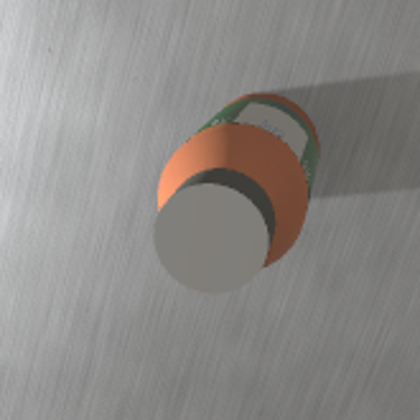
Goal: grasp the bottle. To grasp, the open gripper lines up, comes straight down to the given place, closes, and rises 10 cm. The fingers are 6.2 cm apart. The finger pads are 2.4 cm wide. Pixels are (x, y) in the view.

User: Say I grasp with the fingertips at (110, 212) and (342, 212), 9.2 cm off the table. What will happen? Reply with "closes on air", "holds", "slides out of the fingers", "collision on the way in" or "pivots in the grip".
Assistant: holds
